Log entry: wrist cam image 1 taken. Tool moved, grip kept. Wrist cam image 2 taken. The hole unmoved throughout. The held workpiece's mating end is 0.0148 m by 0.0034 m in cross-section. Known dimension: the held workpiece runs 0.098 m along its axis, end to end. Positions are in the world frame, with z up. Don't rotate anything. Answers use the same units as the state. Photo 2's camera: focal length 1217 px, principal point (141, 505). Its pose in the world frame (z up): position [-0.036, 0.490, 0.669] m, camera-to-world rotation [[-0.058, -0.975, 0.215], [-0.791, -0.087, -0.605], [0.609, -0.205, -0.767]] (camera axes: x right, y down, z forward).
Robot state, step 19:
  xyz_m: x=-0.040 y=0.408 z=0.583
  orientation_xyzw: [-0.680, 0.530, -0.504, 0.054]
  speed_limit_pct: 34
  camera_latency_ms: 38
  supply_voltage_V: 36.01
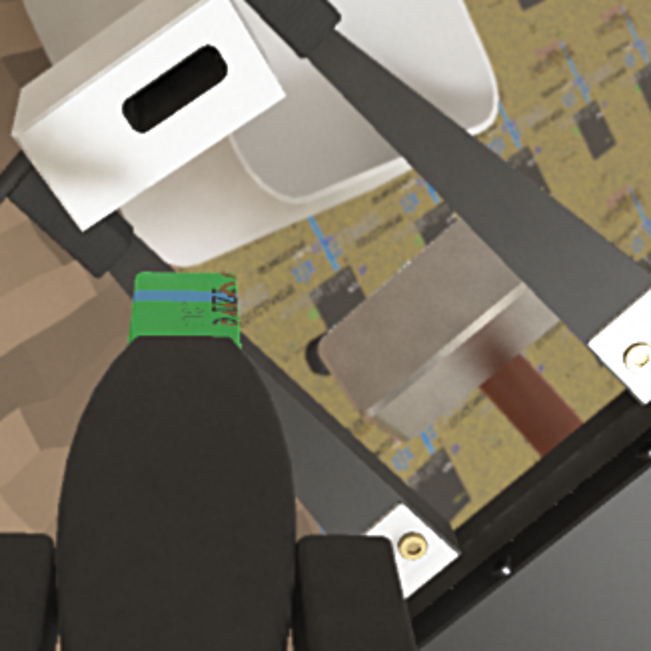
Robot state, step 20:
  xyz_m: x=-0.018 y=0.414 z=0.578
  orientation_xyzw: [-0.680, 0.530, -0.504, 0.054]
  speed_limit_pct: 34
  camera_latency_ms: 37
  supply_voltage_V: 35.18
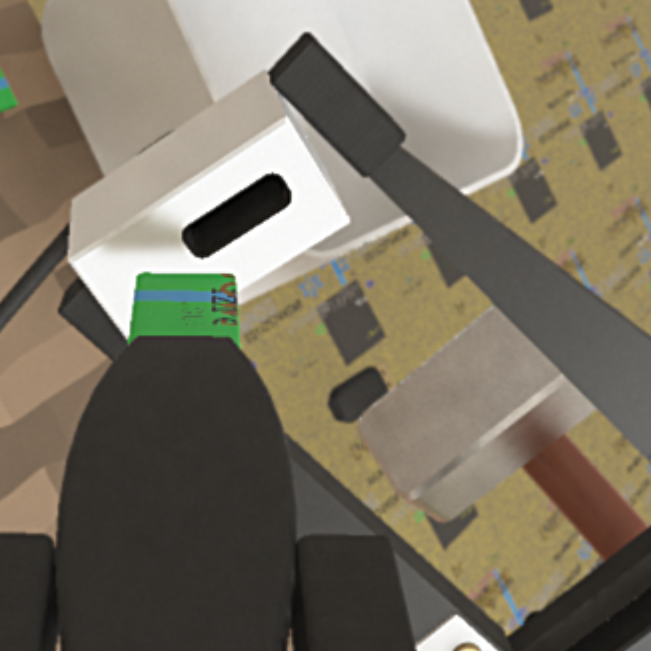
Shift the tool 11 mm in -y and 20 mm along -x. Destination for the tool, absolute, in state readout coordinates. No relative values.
x=-0.038 y=0.403 z=0.578
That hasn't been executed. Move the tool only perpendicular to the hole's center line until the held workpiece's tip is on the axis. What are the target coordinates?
x=-0.014 y=0.410 z=0.587
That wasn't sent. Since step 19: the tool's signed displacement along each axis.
x=0.022 y=0.006 z=-0.005
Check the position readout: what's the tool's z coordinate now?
0.578
